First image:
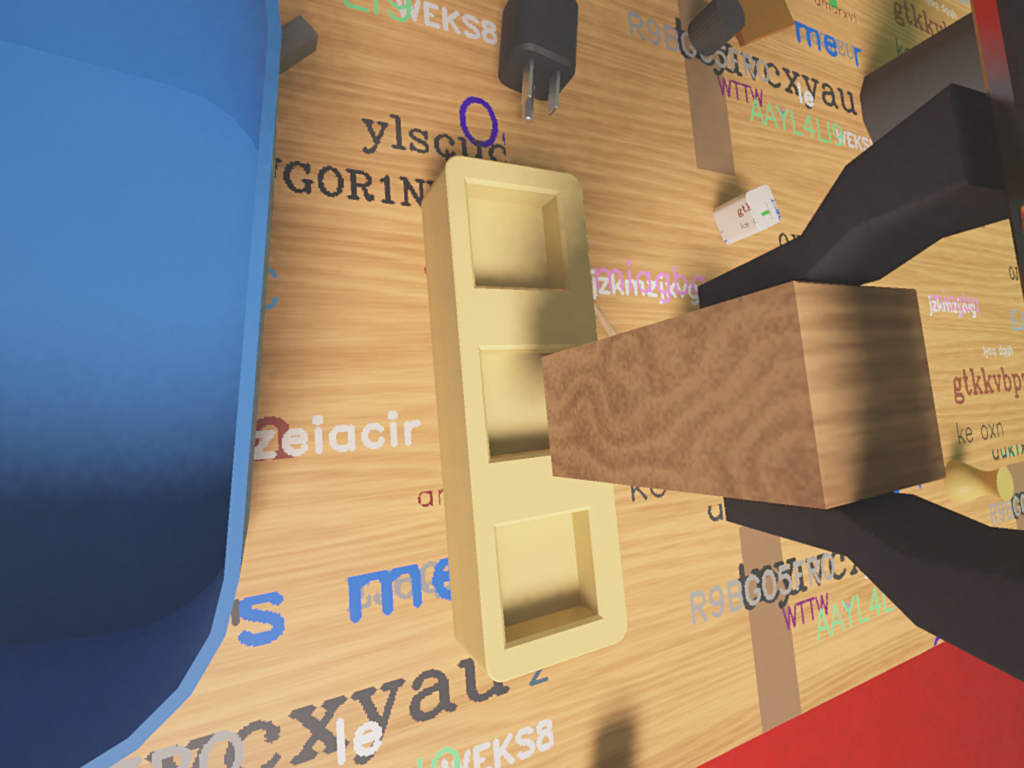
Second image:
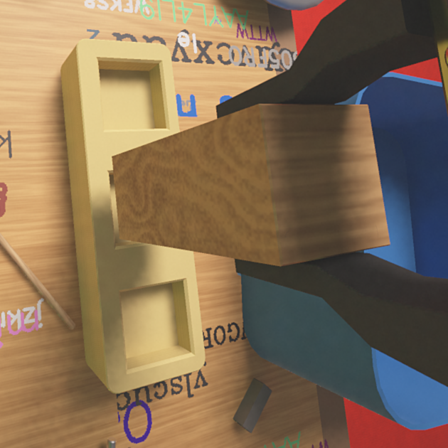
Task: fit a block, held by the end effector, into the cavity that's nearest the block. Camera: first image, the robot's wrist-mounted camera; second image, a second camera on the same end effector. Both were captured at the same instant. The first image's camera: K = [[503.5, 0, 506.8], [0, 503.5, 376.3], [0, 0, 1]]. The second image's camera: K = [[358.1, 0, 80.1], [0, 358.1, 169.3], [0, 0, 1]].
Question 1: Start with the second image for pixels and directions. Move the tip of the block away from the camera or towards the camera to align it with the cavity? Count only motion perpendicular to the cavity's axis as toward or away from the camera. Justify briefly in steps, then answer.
The second image: tip at (151, 194), cavity at (145, 206)
The first image: tip at (594, 411), cavity at (535, 400)
Let g be the gap along the axis, d the offset away from the second image's camera, and s the offset downward in the second image
s ≈ -5.7 mm
In the second image it looks 2.8 mm out along the axis: 0.49 g + 0.87 d + 0.03 s = 2.8
In the first image it looks 18.4 mm out along the axis: 0.49 g - 0.87 d + 0.09 s = 18.4
Solving: g = 22.3 mm, d = -9.2 mm
Answer: Away
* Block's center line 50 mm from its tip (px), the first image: (722, 400)
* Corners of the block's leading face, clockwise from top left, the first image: (541, 358), (632, 355), (644, 461), (552, 474)
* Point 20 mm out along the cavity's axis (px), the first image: (565, 395)
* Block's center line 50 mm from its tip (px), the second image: (230, 187)
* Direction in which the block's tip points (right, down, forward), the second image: [-0.32, 0.11, 0.94]
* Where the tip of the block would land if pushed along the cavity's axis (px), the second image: (129, 196)
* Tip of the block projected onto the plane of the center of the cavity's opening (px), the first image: (558, 415)

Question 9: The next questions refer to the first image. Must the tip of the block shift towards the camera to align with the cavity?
Yes

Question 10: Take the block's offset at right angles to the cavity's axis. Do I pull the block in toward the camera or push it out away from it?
Pull it in toward the camera, 8.7 mm.
